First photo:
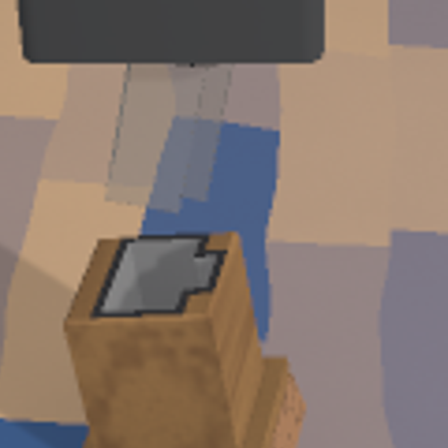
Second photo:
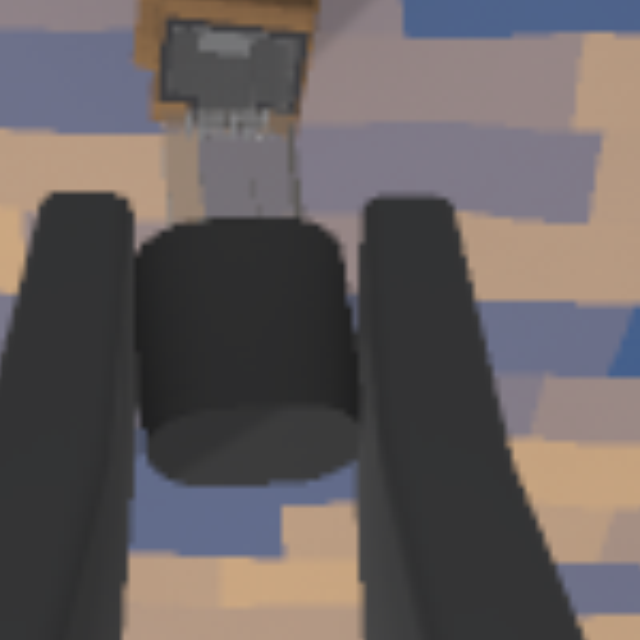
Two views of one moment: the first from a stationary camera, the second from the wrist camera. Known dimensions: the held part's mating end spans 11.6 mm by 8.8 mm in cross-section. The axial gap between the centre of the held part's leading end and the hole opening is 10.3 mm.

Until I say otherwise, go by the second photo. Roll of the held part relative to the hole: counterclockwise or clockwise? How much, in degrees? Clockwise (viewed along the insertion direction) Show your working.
Across its tip, its midline runs from (162,134) to (288,129)
Matched to the hole, that would run from (163,129) to (287,134)
So it's rolled about 7° counterclockwise
Final answer: counterclockwise, 7 deg
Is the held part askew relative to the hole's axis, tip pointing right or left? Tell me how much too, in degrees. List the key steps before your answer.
Tip at (225,132)
30 mm back along its center line: (251,403)
If it were straight, that would be at (228,312)
The difference has a component of 21.1 px right
At about 12.46 px/mm, that's 21.1 / 12.46 = 1.7 mm
Its rear end leans asin(1.7 / 30) = 3° that way, so its tip points left
Final answer: left, 3 deg
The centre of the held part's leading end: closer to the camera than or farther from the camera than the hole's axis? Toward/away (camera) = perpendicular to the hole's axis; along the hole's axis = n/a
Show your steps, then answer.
The second photo: tip at (225,132), hole at (231,66)
The first photo: tip at (147,179), hole at (151,274)
Let g be the gap along the axis, d the offset away from the second photo's camera, and s the offset to the right in the second photo
s ≈ -0.7 mm
In the second photo it looks 5.9 mm out along the axis: 0.43 g + 0.9 d = 5.9
In the first photo it looks 8.4 mm out along the axis: 0.86 g - 0.09 d + 0.5 s = 8.4
Solving: g = 10.3 mm, d = 1.6 mm
Final answer: farther
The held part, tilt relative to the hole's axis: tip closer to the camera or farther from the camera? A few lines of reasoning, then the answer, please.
If it were straight, the held part would be seen about 28° from end-on
It's seen about 48° from end-on
Its rear end leans 48 - 28 = 20° farther from the camera, so its tip points closer to the camera
Final answer: closer
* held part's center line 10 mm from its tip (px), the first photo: (165,76)
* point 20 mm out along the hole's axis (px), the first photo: (109,80)
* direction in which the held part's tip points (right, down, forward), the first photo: [-0.18, 0.79, 0.58]
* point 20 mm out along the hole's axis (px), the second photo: (234,168)
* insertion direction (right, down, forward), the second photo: [-0.02, -0.58, 0.82]
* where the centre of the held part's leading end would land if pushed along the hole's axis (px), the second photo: (225,81)
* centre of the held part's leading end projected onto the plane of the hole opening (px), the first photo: (168,276)
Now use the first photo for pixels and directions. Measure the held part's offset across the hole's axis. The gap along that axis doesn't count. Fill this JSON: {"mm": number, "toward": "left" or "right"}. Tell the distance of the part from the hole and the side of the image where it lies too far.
{"mm": 1.4, "toward": "right"}
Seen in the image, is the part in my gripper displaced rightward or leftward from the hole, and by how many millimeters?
Rightward, 1.4 mm
